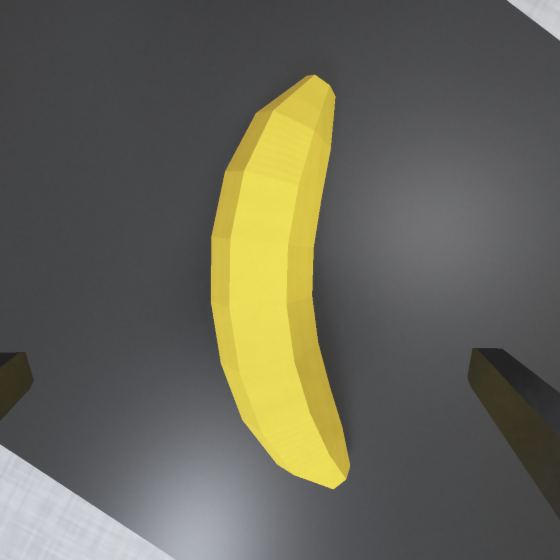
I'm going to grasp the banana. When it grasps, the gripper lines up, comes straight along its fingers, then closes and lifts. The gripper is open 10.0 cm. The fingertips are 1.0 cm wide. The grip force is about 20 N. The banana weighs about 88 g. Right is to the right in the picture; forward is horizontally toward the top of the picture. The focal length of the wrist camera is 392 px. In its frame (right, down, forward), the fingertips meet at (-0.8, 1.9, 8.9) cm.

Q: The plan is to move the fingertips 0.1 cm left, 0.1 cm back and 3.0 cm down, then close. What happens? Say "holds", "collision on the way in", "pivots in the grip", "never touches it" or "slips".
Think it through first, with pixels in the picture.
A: Open fingertips: (90, 339) and (421, 336)
Their height above the table: 3.5 cm
Way in: clear.
Between the pads: nothing. They close 0.3 cm short of it.
Answer: never touches it

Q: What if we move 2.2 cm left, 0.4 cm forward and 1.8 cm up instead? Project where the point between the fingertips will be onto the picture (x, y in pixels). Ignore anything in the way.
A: (115, 372)

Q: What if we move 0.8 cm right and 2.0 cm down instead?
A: (284, 343)

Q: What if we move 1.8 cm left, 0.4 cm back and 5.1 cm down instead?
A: (213, 330)

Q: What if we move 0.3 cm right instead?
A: (260, 366)
